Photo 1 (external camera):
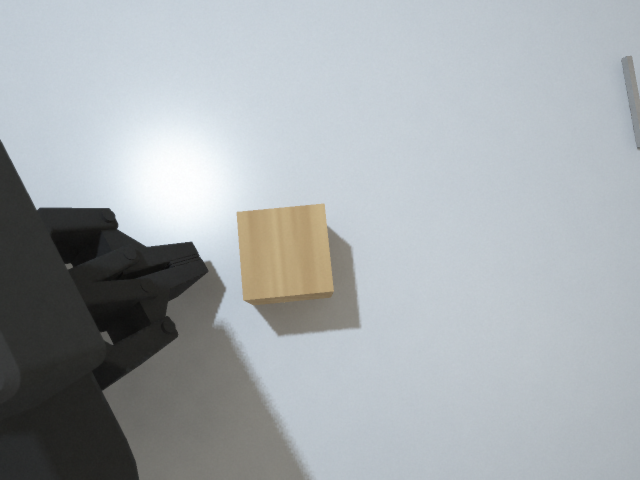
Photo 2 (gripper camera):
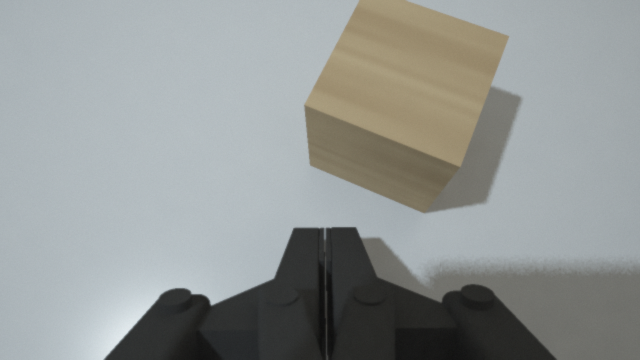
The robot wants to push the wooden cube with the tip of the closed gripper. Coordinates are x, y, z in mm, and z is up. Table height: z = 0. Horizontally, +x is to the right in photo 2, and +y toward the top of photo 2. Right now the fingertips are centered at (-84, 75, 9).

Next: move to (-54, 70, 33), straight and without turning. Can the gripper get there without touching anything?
Yes

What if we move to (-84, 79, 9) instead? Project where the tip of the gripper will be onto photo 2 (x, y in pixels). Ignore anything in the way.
(325, 257)

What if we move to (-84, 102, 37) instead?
(324, 100)
